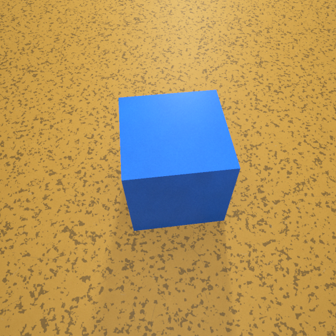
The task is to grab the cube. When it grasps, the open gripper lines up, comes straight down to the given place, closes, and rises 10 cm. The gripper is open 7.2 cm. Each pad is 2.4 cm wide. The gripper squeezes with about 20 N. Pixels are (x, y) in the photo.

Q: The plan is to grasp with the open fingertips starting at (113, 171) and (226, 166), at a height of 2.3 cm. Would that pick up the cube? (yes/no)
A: yes
